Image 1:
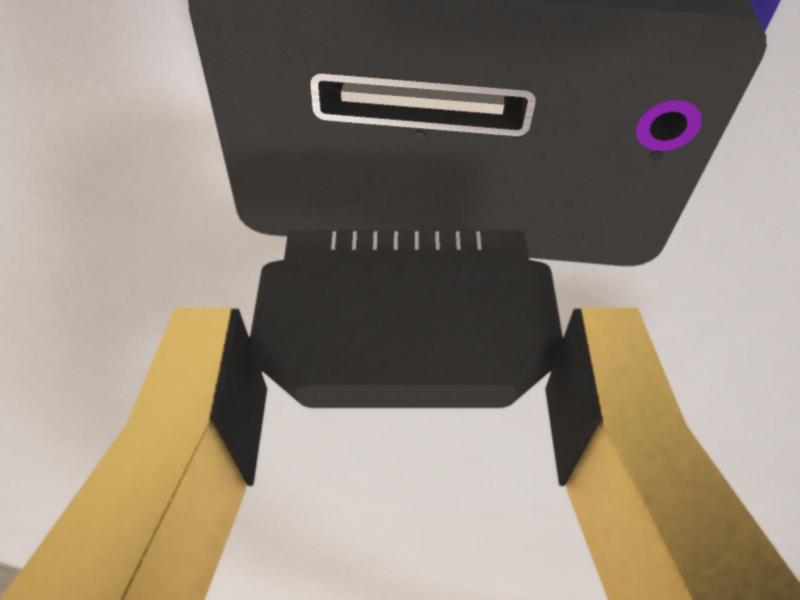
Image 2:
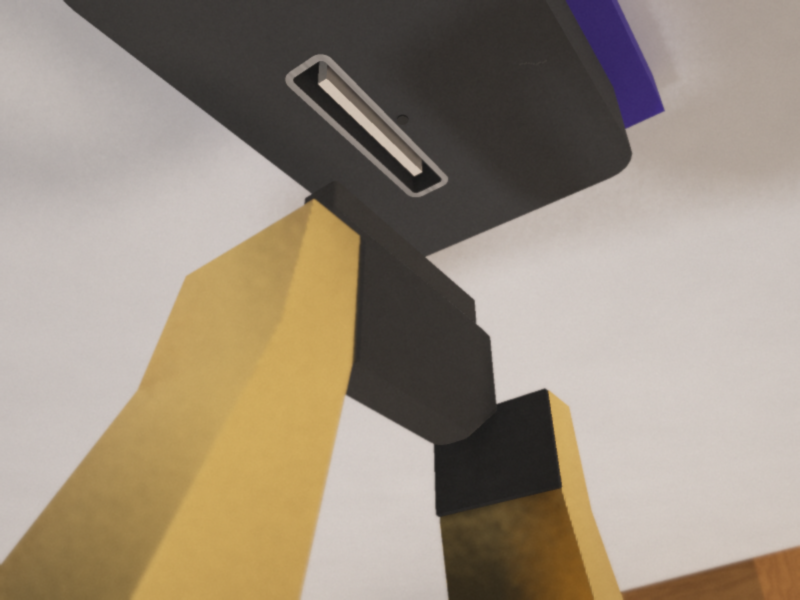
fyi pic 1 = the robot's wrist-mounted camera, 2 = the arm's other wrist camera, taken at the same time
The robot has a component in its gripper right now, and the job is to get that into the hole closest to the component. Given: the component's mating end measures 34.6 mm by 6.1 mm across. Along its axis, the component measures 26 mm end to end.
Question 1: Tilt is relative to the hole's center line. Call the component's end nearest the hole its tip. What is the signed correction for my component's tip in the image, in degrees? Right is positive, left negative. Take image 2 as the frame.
-1.8°

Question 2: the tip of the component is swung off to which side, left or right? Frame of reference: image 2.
right

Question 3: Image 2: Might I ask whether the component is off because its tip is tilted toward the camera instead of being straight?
No

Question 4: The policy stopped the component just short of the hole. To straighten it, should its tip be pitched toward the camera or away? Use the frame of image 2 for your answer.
Its tip should be pitched toward the camera.

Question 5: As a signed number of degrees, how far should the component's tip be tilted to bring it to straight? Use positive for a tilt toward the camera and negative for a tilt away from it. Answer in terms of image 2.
+4.9°

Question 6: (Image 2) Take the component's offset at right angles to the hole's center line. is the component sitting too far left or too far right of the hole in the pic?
too far right

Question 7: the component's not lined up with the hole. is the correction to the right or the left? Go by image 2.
to the left

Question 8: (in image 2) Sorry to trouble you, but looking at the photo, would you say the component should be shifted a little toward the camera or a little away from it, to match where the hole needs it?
away

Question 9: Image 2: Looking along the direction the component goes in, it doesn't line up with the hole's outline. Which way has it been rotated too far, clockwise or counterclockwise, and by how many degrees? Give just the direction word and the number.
counterclockwise 2.0

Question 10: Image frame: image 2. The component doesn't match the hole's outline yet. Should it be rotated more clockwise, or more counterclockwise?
It should be rotated more clockwise.

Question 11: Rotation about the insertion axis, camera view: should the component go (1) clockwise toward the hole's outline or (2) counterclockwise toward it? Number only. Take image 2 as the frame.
1
